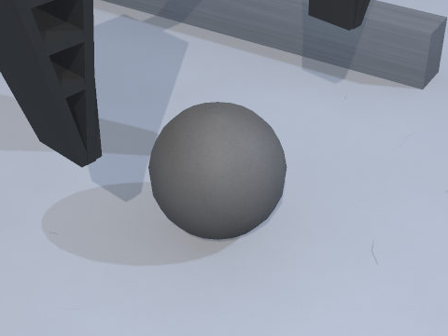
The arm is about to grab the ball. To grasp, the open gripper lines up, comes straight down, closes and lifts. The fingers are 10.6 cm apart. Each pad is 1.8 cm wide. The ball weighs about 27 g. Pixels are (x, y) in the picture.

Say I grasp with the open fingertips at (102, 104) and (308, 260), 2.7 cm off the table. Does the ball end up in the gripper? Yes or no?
Yes
